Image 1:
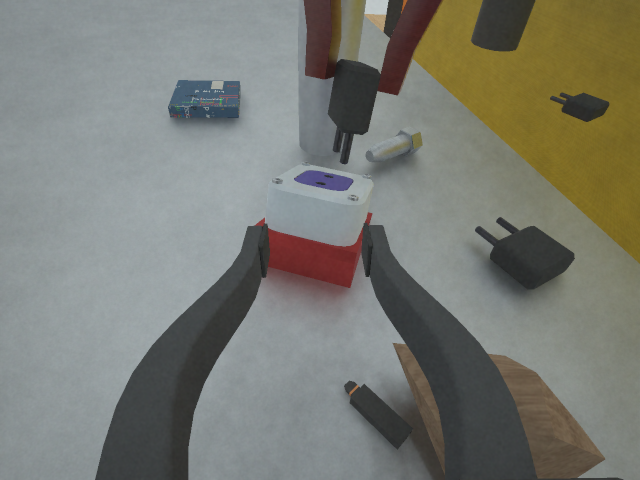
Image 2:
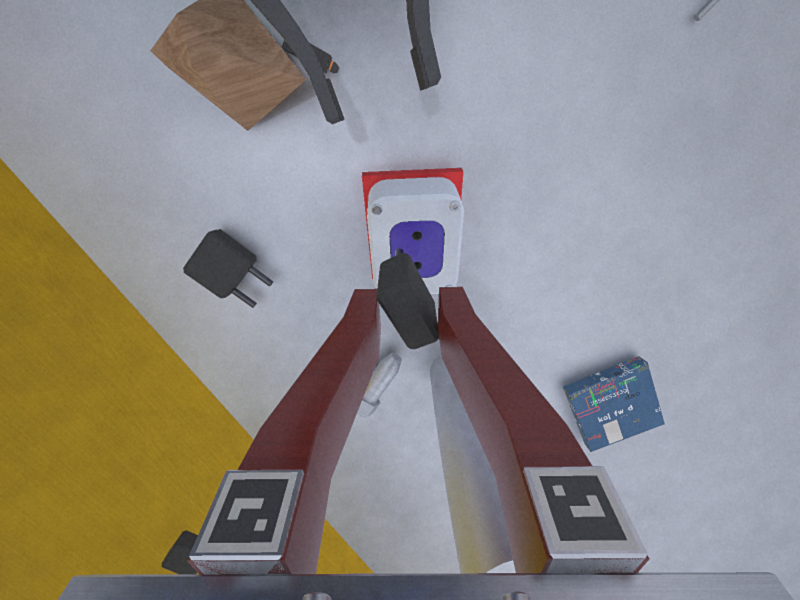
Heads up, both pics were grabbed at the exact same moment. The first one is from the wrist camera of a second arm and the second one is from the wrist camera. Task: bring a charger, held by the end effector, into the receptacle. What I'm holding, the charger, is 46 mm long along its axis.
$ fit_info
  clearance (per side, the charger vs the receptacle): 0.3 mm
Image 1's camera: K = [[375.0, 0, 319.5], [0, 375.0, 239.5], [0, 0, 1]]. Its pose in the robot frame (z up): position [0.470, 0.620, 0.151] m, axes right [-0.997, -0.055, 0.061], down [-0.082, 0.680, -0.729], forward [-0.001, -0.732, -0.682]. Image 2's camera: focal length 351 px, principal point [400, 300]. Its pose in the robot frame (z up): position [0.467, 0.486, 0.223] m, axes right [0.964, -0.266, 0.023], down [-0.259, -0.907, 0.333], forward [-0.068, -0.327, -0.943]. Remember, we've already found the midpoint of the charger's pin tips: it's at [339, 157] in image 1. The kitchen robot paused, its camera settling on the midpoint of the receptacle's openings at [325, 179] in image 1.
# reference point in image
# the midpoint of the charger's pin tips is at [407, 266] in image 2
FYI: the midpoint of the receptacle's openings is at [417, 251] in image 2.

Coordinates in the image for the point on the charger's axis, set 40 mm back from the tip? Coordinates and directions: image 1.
[355, 77]
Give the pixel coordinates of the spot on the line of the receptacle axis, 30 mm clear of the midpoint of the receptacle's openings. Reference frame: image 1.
[334, 123]
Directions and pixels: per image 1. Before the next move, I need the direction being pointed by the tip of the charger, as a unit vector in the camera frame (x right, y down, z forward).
[-0.17, 0.86, 0.49]
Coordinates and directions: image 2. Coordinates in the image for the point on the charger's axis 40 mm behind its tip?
[408, 312]
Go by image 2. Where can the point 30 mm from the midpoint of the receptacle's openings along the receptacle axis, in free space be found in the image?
[421, 284]
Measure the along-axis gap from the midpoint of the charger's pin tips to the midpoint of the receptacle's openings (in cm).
1.4 cm
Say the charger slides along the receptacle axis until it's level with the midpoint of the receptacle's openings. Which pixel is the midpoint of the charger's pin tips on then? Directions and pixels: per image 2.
[406, 252]
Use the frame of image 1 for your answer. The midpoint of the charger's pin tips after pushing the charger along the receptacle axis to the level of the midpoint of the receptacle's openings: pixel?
[335, 181]
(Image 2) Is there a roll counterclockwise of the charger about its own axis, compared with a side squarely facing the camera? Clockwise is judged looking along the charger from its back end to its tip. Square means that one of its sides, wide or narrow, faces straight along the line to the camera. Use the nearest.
yes
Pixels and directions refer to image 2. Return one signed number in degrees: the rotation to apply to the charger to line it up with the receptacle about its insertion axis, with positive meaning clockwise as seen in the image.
25
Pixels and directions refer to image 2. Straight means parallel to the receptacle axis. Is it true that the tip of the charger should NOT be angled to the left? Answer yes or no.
no
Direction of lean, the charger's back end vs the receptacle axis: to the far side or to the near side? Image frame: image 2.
near side
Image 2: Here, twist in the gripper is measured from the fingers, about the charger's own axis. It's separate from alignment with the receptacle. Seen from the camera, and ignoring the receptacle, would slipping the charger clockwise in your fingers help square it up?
Yes
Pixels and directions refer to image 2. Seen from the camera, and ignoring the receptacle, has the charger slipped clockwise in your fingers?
No
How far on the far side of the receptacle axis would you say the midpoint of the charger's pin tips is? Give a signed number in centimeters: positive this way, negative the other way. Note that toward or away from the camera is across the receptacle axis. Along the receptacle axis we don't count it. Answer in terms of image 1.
-0.1
